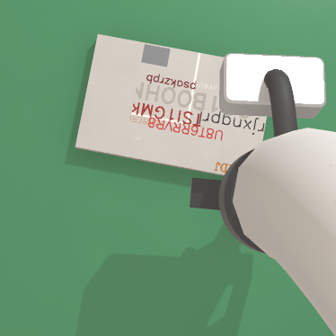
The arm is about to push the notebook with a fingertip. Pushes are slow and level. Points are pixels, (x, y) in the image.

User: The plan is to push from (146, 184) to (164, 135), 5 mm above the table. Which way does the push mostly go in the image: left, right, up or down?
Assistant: up

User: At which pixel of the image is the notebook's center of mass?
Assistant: (175, 107)

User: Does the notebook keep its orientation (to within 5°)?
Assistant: Yes.
